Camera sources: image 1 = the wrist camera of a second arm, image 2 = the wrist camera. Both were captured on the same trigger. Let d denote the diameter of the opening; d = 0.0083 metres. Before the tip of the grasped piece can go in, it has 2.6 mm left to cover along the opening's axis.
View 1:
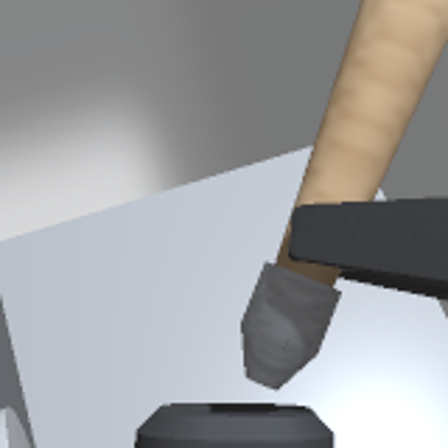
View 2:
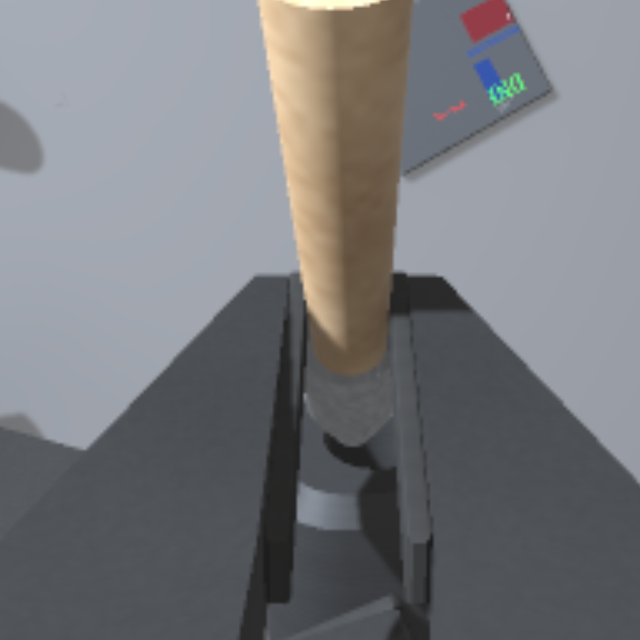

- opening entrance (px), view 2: (373, 436)
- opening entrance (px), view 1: (233, 408)
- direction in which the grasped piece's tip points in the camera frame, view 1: [-0.37, 0.92, -0.08]
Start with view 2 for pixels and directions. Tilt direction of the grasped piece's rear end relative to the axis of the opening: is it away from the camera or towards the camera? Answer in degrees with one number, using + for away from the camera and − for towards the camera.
-22
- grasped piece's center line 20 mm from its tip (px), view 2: (346, 262)
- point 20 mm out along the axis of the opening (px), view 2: (375, 223)
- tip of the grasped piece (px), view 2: (353, 428)
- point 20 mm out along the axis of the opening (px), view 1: (236, 204)
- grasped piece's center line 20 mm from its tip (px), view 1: (338, 187)
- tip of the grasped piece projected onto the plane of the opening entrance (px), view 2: (352, 456)
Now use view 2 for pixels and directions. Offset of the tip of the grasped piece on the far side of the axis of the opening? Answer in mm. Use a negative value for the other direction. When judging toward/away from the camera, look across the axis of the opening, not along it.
-2.8
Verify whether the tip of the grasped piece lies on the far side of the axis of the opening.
no
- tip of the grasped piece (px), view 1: (261, 383)
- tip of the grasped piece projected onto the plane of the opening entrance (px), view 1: (261, 411)
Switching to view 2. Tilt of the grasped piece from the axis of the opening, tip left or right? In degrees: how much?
1 deg right
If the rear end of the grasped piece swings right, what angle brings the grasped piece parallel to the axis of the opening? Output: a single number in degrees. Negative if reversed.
1
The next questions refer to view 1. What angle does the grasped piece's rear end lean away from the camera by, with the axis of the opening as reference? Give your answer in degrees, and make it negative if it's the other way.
-4
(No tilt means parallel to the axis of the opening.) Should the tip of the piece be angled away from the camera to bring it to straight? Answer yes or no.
no
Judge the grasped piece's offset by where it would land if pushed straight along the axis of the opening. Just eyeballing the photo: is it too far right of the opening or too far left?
It's too far right.
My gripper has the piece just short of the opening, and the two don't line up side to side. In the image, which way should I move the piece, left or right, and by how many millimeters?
Left, 2.6 mm
